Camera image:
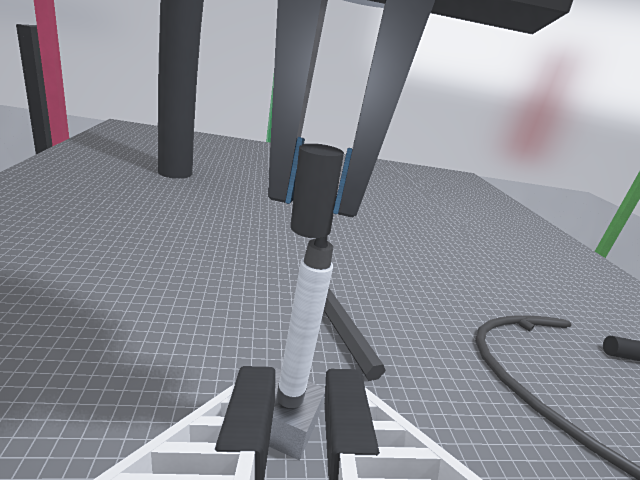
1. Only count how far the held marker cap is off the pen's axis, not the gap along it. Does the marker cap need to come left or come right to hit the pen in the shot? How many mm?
Right, 5.1 mm
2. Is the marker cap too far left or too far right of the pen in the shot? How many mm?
Left, 5.1 mm
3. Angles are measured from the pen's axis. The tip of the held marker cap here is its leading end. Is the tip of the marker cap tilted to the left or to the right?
The tip is tilted to the right.
